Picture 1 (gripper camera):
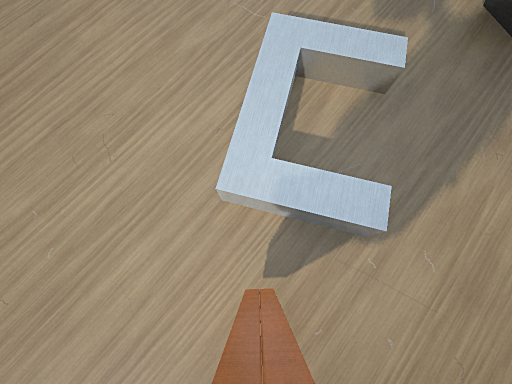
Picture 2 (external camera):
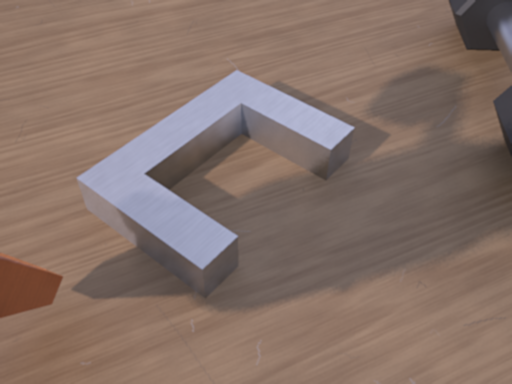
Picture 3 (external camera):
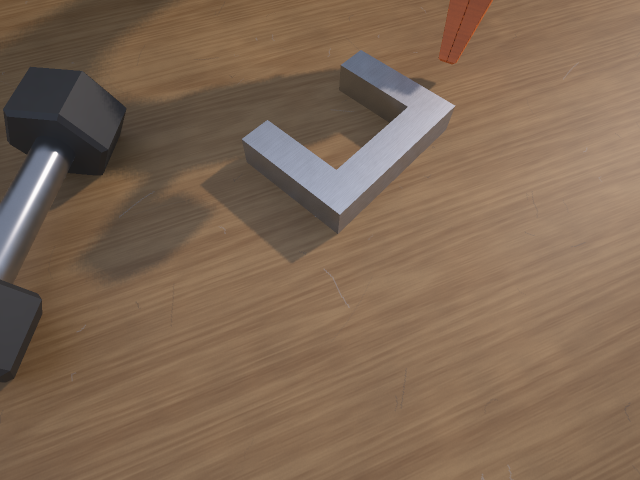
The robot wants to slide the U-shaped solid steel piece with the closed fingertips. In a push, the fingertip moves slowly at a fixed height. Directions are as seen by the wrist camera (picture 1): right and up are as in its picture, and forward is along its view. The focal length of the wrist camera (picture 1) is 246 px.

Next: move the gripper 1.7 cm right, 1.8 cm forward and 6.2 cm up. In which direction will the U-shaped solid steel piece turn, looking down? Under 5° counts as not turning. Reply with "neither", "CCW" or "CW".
neither

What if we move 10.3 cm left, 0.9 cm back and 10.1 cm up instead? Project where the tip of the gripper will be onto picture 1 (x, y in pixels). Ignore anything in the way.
(44, 93)

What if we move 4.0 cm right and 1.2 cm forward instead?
(331, 289)

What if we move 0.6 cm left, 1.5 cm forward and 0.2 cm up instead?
(248, 283)

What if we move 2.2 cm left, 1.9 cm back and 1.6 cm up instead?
(209, 279)
